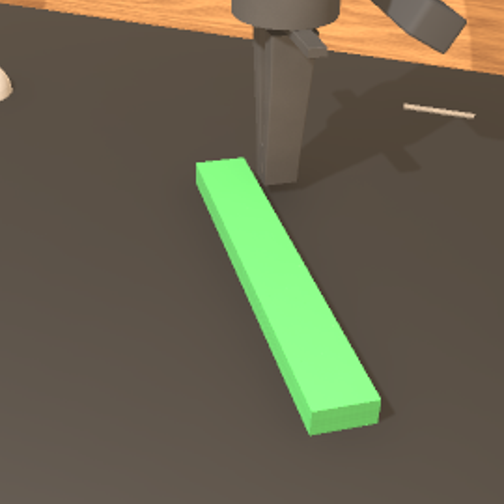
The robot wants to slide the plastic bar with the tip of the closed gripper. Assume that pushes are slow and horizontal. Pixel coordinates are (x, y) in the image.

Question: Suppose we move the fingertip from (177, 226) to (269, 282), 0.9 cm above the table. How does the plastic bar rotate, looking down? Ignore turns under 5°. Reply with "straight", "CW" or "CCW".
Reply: straight
